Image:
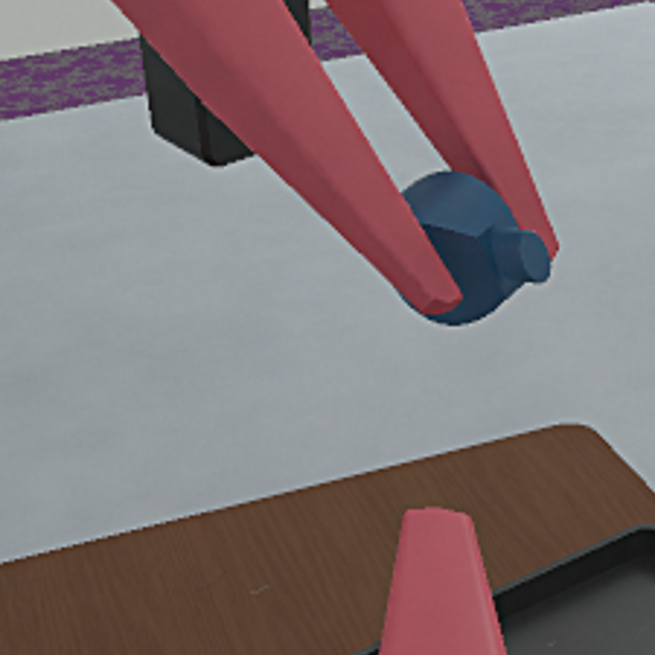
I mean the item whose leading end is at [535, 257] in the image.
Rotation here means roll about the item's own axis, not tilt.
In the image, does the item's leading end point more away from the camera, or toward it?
Toward
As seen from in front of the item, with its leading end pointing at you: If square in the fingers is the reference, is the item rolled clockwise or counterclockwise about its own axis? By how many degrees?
17° counterclockwise
